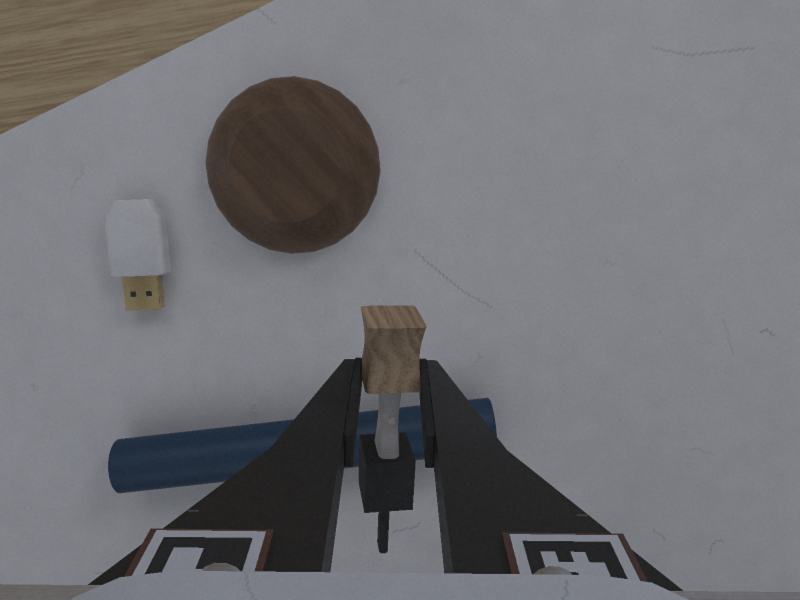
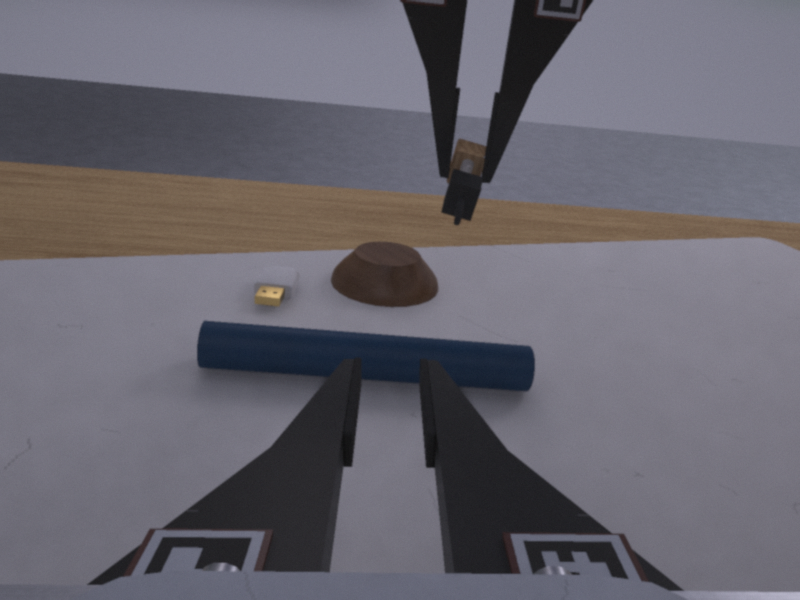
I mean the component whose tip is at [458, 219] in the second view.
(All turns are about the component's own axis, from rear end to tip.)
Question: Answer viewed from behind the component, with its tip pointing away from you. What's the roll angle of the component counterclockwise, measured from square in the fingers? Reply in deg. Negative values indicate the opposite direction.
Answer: 9

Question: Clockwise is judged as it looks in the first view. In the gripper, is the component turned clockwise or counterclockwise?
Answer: Counterclockwise

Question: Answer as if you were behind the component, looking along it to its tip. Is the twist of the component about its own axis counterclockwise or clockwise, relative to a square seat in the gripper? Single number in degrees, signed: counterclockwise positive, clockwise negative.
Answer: 9

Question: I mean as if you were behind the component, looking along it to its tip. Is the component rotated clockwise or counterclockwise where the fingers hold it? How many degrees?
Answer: 9 degrees counterclockwise
